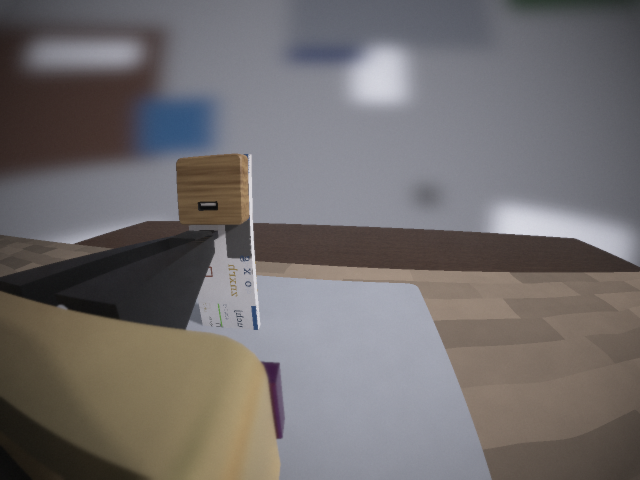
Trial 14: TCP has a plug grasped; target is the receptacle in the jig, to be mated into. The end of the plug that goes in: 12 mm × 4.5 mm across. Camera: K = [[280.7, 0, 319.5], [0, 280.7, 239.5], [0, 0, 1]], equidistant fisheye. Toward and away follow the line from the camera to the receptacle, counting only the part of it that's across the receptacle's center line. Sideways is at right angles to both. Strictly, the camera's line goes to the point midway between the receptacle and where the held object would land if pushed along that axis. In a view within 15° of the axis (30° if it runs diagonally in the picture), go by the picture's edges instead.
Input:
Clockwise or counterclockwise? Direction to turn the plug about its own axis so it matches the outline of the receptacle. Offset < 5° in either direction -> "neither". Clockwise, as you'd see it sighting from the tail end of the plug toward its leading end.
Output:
neither
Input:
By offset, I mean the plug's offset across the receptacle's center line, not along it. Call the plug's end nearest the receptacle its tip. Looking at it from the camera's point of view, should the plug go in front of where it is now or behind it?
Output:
front
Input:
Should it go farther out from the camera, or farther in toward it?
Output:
Farther in toward the camera, 5.9 mm.
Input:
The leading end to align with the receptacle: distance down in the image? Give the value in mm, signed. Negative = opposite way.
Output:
-15.0
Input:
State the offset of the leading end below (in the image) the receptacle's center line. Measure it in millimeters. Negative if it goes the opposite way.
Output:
15.0
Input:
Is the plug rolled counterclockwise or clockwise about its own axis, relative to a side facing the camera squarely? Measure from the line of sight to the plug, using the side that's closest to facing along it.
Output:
Clockwise
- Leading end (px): [209, 233]
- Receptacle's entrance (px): [207, 206]
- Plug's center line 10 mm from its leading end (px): [201, 237]
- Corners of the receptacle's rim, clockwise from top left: [197, 201], [217, 201], [218, 210], [198, 210]
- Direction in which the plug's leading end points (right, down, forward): [0.07, -0.23, 0.97]
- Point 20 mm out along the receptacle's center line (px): [192, 211]
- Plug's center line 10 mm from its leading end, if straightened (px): [202, 237]
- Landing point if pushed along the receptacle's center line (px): [209, 233]
